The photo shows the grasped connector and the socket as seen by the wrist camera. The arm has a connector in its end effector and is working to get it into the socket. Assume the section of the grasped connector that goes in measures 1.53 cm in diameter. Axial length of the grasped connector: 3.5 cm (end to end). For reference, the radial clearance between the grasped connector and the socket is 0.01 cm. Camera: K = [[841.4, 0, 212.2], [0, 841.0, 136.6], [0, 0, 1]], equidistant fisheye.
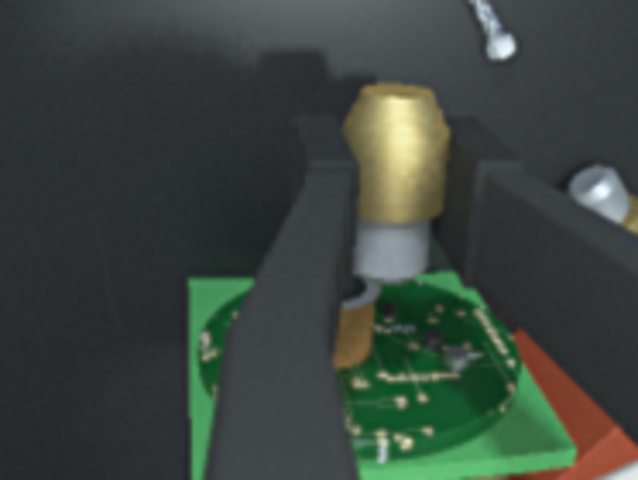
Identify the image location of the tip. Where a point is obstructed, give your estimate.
[385, 273]

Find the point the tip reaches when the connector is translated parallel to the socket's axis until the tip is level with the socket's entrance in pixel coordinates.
[380, 328]

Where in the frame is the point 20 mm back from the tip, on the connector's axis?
[393, 172]

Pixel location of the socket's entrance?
[331, 285]

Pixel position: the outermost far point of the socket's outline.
[333, 269]

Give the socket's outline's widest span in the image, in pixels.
72 px

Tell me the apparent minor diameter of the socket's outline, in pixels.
33 px

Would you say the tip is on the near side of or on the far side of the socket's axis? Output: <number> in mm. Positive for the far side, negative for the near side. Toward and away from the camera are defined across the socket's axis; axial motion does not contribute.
-17.1

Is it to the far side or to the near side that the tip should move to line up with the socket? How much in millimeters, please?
far side, 17.1 mm

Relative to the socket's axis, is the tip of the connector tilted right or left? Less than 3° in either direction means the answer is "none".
none

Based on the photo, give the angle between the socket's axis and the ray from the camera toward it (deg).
63°

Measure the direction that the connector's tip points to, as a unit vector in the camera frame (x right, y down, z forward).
[0.00, 0.97, 0.26]
